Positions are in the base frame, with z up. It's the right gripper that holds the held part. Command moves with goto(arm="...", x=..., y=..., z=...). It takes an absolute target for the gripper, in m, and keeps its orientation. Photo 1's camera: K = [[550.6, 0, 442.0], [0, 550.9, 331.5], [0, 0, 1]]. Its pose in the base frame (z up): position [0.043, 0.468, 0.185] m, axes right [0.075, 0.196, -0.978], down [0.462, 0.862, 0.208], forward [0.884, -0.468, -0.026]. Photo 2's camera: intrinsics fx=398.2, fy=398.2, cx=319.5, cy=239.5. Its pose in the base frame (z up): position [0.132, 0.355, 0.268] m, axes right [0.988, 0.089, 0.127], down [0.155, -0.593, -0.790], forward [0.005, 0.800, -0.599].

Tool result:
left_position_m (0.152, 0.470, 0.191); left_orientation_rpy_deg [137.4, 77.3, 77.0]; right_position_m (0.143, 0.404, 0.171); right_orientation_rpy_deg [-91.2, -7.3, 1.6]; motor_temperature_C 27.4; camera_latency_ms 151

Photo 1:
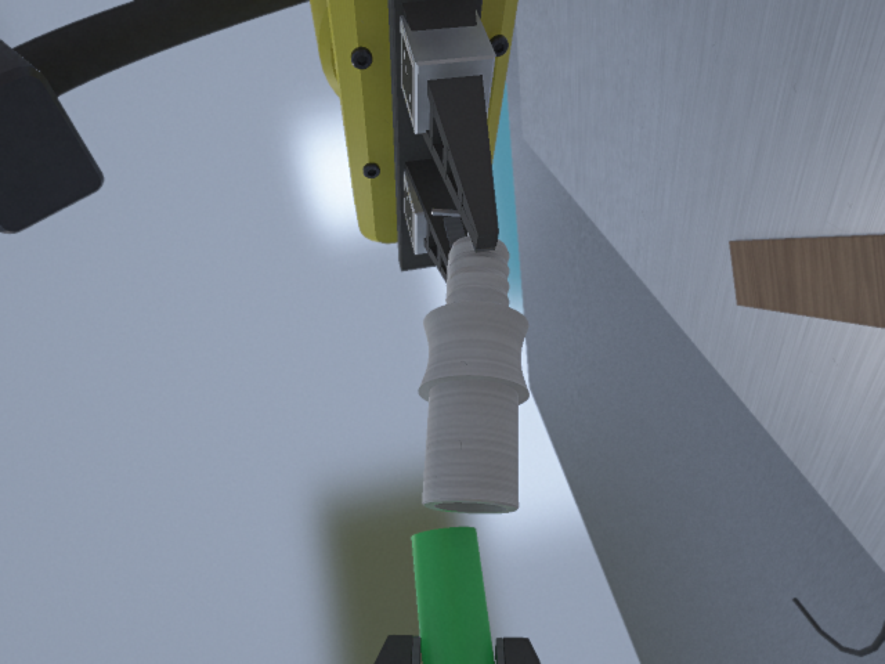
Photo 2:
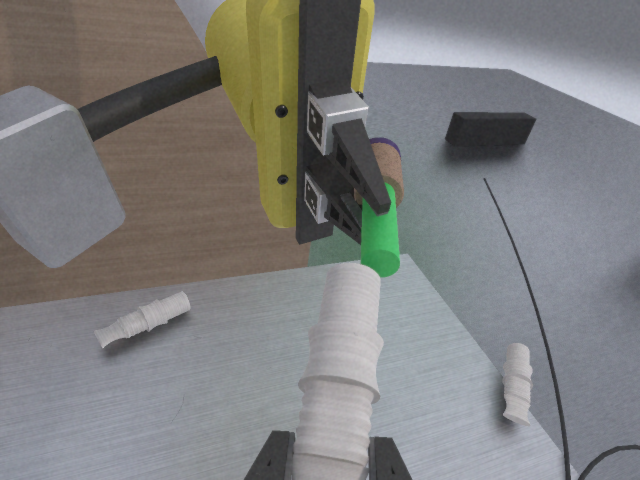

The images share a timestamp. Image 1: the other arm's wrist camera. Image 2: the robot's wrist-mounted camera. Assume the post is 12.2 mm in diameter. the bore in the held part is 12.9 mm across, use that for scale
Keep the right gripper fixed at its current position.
goto(arm="right", x=0.143, y=0.404, z=0.171)
